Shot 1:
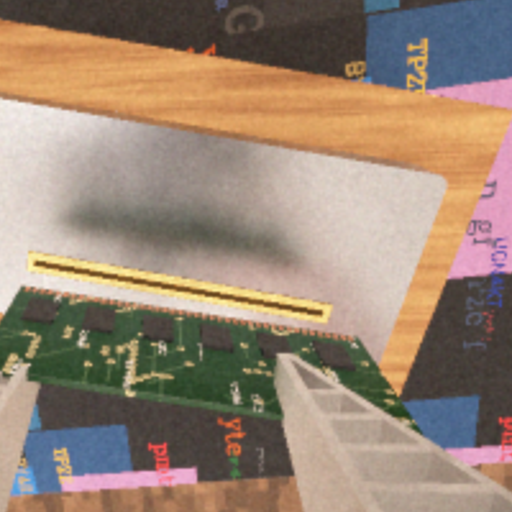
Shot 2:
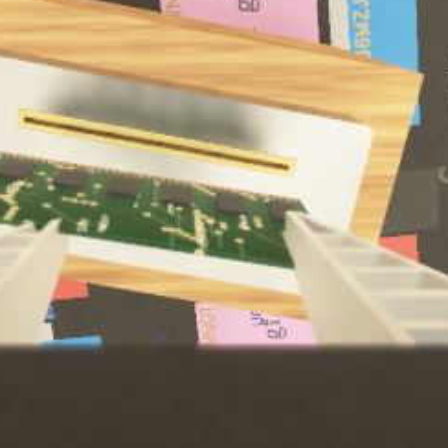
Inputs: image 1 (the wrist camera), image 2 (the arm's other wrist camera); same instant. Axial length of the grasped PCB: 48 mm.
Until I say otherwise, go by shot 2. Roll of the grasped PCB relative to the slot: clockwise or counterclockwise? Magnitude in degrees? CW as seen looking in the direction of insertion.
Counterclockwise, 1.3°
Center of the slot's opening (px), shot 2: (157, 143)
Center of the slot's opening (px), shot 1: (178, 288)
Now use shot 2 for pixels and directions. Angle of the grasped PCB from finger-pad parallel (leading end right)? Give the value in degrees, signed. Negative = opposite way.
0.0
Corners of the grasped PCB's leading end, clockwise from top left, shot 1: (29, 286), (349, 335), (348, 340), (29, 291)
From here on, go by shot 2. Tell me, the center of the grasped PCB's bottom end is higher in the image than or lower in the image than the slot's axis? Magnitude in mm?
Lower, 3 mm
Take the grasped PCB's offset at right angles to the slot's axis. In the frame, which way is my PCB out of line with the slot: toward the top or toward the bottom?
bottom
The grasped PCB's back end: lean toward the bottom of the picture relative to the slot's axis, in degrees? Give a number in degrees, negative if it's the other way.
0.0
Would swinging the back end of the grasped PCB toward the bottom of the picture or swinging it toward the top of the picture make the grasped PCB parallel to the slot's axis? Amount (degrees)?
0.0°
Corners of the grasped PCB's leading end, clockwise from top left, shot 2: (1, 151), (292, 197), (291, 203), (1, 156)
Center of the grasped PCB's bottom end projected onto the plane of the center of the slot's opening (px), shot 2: (151, 153)
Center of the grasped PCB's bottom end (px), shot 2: (147, 177)
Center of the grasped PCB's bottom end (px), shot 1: (188, 313)
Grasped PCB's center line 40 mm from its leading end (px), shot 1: (195, 384)
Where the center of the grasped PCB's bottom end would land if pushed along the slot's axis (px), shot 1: (185, 278)
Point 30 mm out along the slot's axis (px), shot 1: (180, 326)
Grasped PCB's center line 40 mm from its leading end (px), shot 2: (139, 228)
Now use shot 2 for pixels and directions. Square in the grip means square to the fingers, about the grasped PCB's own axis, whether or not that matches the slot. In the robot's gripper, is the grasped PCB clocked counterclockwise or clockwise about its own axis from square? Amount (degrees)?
Clockwise, 9.4°
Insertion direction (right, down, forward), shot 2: [0.00, -0.22, 0.98]
